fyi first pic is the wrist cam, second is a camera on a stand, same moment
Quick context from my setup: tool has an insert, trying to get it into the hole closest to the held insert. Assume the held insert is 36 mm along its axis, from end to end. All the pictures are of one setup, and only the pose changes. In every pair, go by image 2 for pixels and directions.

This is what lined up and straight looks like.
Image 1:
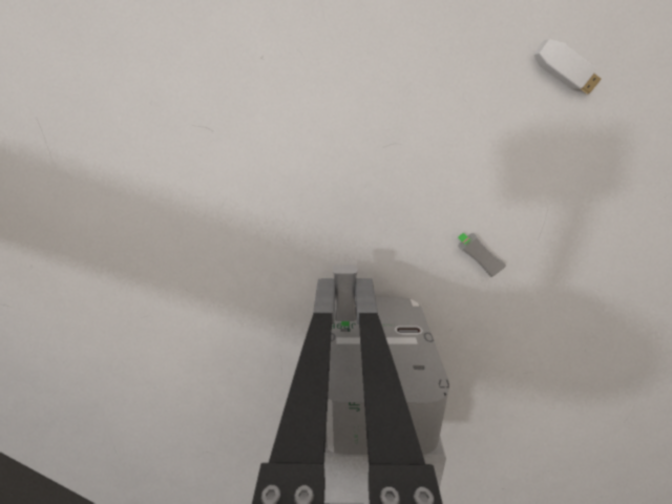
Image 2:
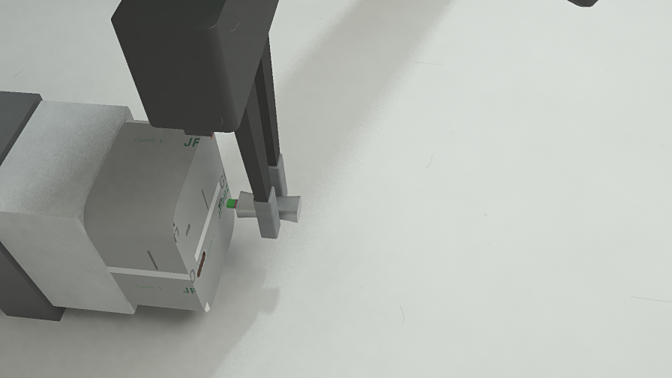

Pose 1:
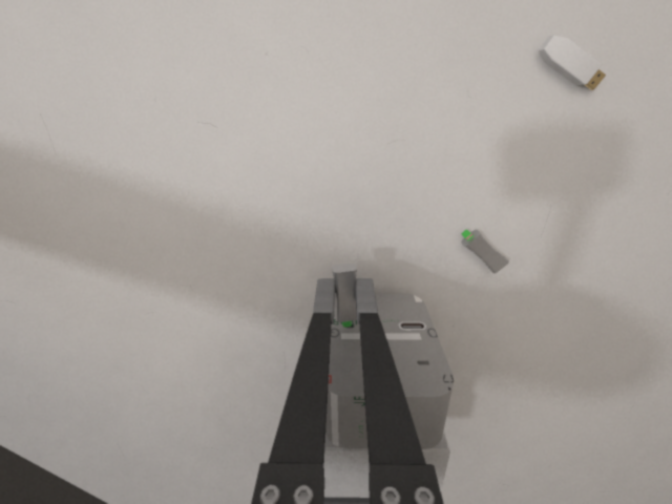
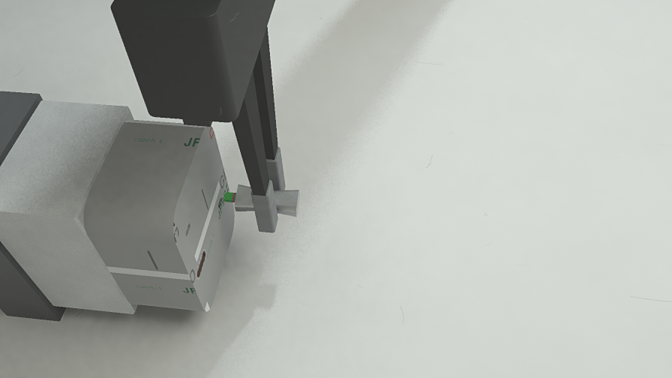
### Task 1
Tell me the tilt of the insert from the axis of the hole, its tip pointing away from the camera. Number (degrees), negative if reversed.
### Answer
-4

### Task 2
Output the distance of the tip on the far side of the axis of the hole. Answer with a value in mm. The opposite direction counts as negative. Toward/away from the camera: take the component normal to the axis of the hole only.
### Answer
-1.6
